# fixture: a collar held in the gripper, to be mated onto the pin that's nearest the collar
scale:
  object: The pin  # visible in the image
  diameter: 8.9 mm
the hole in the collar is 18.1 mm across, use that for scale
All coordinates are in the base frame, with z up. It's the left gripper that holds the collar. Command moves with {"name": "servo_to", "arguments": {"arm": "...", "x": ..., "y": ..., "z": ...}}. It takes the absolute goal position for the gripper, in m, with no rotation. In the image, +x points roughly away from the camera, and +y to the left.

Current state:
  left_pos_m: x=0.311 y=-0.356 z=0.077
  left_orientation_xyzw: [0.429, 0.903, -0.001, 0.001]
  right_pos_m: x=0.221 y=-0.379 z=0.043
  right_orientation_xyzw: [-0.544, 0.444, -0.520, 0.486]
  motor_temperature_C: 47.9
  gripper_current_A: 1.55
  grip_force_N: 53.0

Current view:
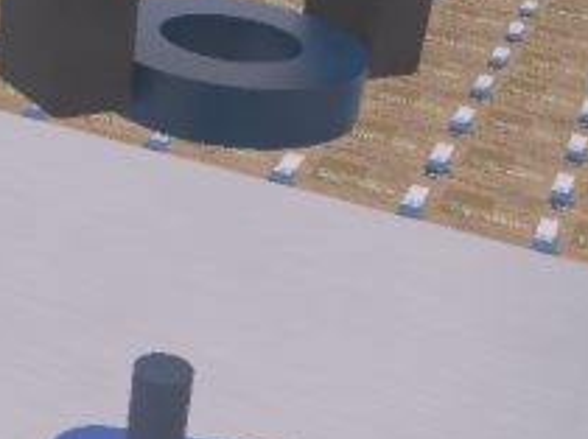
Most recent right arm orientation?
[-0.544, 0.444, -0.520, 0.486]
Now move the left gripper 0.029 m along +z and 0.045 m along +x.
{"name": "servo_to", "arguments": {"arm": "left", "x": 0.356, "y": -0.356, "z": 0.106}}
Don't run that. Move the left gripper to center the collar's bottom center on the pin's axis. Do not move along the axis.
{"name": "servo_to", "arguments": {"arm": "left", "x": 0.312, "y": -0.353, "z": 0.077}}
